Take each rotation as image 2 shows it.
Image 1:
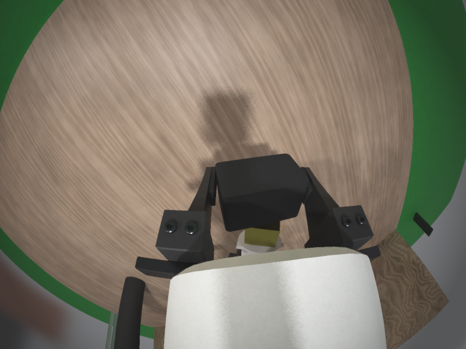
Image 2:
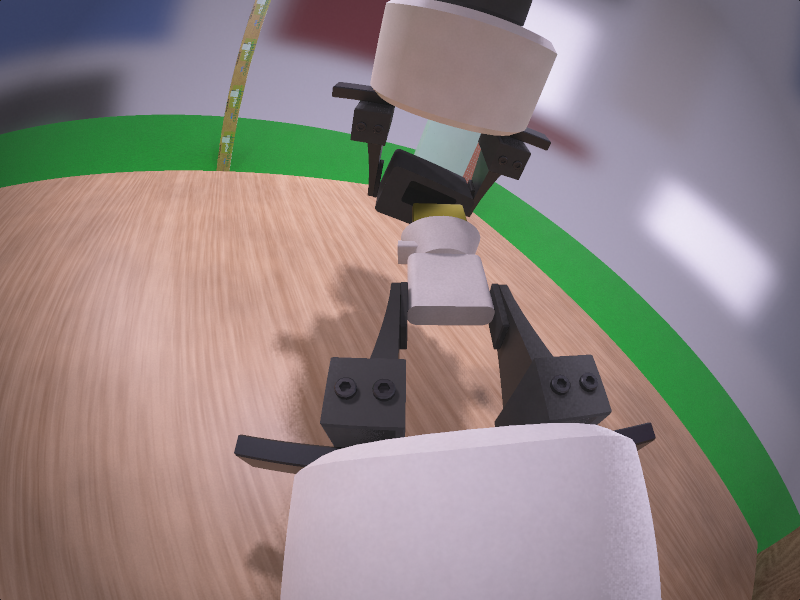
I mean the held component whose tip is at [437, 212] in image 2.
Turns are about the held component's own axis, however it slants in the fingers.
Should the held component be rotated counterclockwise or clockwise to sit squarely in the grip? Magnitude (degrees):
0.0 deg
